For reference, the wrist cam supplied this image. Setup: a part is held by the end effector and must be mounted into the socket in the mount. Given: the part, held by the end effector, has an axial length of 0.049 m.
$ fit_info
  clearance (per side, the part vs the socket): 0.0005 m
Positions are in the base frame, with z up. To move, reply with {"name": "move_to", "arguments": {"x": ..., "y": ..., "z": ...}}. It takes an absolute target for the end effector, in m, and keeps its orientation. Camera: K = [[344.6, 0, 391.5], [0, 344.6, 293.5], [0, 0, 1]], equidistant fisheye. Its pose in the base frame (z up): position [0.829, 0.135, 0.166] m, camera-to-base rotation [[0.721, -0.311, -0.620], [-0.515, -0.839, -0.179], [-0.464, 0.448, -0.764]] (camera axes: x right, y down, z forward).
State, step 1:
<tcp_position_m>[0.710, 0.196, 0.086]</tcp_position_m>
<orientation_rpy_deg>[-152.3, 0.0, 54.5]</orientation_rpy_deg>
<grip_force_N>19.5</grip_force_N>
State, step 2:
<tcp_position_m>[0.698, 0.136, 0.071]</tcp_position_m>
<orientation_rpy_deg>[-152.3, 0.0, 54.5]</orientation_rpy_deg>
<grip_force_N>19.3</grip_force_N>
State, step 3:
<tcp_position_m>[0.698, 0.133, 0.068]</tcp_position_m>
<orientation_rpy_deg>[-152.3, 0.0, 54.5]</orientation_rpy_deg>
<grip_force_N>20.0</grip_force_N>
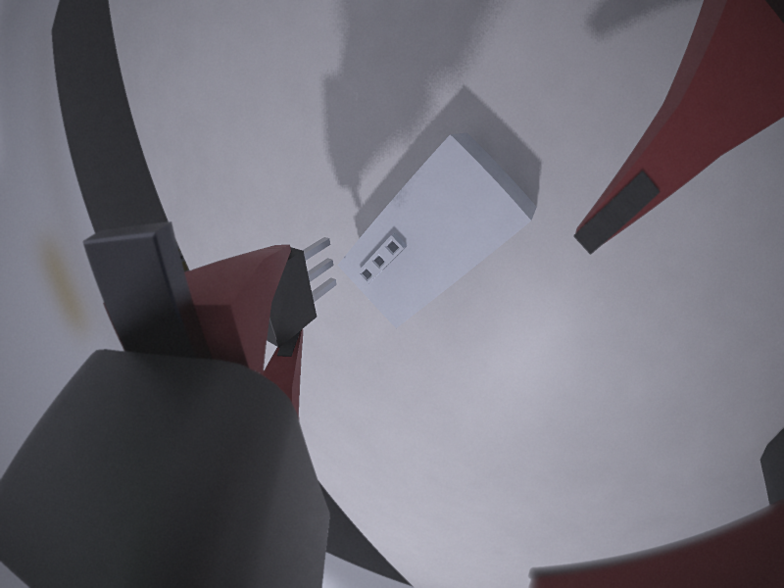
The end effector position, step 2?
[0.698, 0.136, 0.071]
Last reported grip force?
20.0 N
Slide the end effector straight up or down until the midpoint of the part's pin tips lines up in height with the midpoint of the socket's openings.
{"name": "move_to", "arguments": {"x": 0.698, "y": 0.133, "z": 0.058}}
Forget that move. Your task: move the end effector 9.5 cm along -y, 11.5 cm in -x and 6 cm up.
{"name": "move_to", "arguments": {"x": 0.583, "y": 0.038, "z": 0.128}}
